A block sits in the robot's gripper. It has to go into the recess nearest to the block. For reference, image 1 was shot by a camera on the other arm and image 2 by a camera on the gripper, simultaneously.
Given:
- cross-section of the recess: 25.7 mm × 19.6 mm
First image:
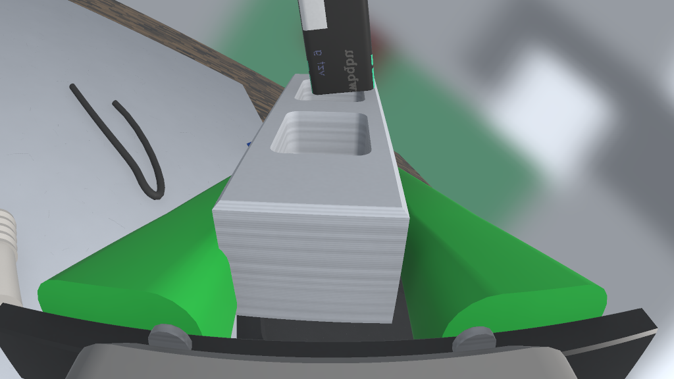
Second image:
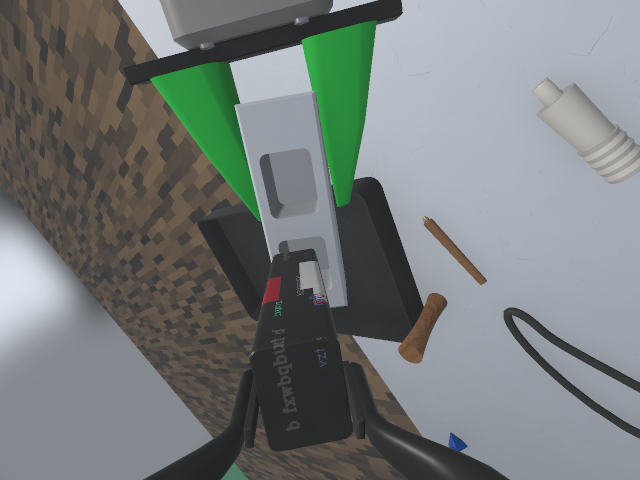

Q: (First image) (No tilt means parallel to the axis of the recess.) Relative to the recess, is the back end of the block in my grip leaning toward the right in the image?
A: No
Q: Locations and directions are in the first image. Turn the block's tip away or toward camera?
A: toward
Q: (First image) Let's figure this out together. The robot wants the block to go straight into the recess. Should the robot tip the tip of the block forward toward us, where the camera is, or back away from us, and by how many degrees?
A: Forward toward us, 9 degrees.
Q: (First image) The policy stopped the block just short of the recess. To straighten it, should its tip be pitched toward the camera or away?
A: Its tip should be pitched toward the camera.
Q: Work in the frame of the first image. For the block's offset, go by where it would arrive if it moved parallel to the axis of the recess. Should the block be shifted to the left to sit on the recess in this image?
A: Yes
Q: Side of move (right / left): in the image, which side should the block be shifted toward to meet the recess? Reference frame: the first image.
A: Left
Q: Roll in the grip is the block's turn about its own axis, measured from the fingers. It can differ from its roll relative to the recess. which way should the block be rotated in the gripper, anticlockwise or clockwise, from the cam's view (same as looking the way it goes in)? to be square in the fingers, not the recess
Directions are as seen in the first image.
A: clockwise
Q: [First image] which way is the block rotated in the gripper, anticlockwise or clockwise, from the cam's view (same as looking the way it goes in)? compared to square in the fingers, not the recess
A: anticlockwise
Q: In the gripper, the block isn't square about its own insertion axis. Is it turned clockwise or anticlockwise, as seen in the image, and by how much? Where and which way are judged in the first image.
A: anticlockwise, 7°
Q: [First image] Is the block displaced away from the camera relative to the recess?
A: Yes
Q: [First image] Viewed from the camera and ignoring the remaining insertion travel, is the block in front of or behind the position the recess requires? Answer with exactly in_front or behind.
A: behind
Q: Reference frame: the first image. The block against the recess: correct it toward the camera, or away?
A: toward the camera
